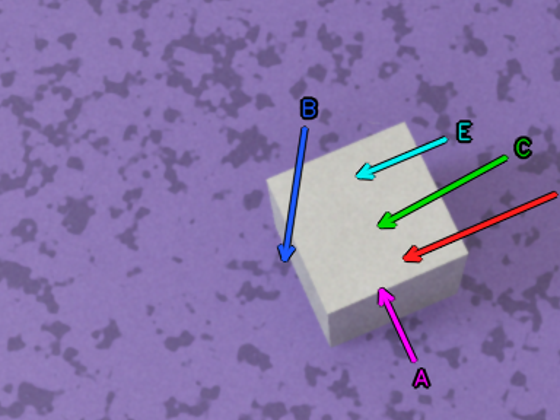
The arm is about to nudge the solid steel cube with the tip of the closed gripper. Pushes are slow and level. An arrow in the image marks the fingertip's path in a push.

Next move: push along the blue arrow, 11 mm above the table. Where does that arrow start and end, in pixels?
From (304, 128) to (284, 259)

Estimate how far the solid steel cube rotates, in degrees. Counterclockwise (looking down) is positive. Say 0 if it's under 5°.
37
